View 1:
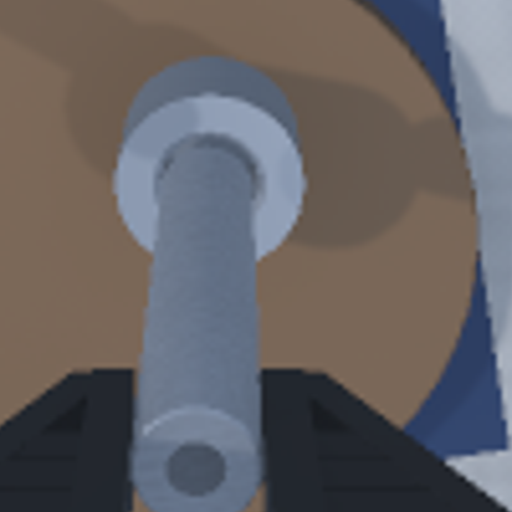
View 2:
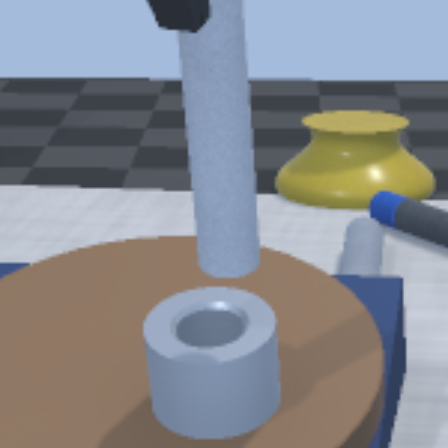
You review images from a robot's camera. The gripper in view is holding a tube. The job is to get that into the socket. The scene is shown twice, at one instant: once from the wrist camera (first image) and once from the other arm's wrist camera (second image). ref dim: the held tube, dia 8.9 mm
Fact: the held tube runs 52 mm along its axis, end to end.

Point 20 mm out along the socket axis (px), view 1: [207, 261]
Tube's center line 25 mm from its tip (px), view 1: [202, 298]
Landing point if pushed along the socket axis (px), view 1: [208, 149]
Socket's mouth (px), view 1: [209, 185]
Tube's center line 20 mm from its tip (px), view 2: [220, 141]
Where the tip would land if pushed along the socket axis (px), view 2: [235, 327]
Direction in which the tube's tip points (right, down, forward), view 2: [-0.02, 0.81, 0.59]
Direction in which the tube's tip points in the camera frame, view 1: [0.02, -0.28, 0.96]
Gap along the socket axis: 0.012 m
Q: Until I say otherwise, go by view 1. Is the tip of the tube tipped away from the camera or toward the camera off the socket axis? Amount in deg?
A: 0°
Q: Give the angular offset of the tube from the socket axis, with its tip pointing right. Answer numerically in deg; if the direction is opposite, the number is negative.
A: 0
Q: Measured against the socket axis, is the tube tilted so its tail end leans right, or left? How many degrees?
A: 0°
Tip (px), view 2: [229, 261]
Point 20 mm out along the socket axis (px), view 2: [199, 211]
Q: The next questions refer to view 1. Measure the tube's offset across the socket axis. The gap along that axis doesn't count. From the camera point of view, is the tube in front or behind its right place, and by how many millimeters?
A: In front, 4 mm
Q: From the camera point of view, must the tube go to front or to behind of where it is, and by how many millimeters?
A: To behind, 4 mm
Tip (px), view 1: [206, 190]
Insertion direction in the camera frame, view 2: [-0.01, 0.81, 0.59]
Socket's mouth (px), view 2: [209, 324]
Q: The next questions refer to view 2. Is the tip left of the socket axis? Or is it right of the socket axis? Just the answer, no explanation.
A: Right
